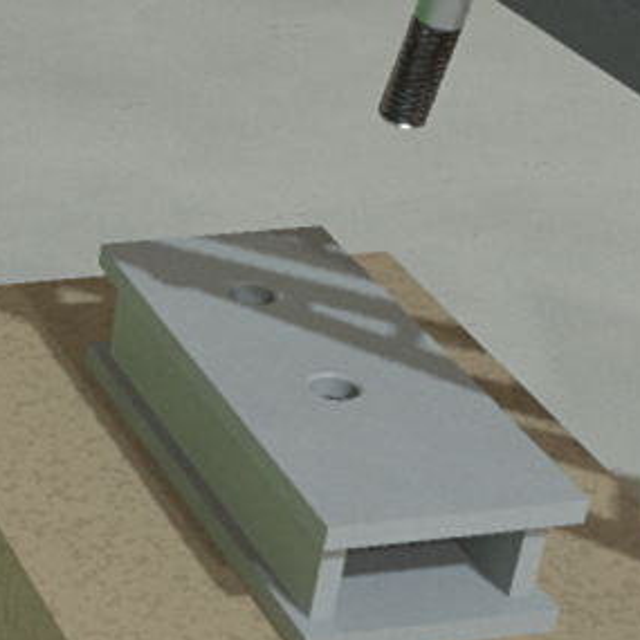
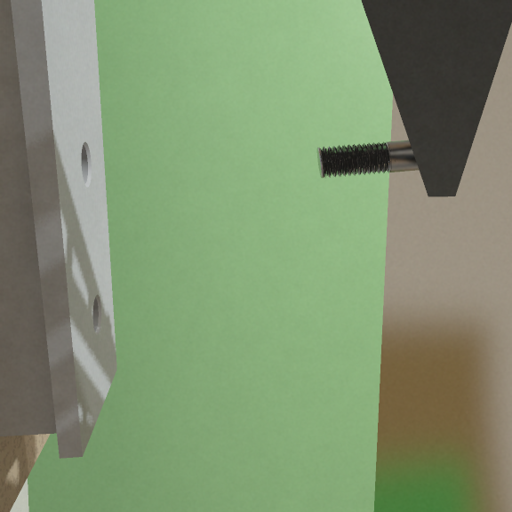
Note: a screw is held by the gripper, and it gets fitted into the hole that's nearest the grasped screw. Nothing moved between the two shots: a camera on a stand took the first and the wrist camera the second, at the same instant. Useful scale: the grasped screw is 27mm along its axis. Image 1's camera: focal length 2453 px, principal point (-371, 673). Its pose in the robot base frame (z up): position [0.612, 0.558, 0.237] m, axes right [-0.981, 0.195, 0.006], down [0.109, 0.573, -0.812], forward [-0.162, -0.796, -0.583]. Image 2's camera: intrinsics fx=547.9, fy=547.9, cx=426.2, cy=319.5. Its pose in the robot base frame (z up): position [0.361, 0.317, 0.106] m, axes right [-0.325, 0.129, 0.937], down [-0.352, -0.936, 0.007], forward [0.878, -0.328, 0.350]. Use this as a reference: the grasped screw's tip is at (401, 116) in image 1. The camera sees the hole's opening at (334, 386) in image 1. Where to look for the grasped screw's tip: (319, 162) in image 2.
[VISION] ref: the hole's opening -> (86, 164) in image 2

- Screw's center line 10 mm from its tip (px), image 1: (429, 41)
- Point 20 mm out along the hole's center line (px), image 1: (362, 243)
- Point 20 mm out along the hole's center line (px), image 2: (215, 176)
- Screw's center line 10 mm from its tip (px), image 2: (371, 158)
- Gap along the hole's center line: 38 mm
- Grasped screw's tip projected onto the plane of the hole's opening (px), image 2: (85, 138)
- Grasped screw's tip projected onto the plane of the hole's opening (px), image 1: (343, 402)
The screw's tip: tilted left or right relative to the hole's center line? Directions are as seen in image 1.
Left
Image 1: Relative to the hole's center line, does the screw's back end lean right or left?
Right
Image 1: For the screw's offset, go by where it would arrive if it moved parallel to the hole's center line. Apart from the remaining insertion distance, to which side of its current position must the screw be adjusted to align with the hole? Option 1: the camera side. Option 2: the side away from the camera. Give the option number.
2
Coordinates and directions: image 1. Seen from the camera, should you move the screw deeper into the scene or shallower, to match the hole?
Deeper
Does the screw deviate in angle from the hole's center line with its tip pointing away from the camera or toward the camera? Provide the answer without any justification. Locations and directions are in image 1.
Away
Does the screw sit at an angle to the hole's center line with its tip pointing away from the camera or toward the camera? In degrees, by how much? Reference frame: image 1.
8° away
